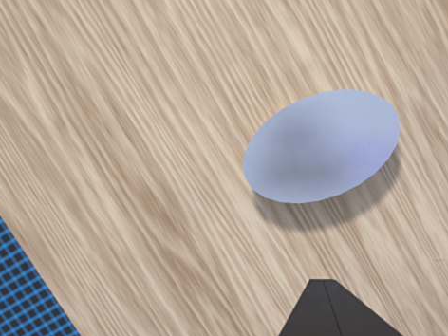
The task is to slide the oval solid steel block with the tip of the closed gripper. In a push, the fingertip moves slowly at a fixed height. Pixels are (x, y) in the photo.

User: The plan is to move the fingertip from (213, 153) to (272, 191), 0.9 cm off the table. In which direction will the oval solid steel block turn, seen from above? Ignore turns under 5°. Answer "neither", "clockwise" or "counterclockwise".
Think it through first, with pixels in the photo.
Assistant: In the photo, it goes mostly right.
The center of mass is at (319, 146).
The push's line passes below the center of mass.
Pushing right, below the center of mass, turns it counterclockwise.
Answer: counterclockwise
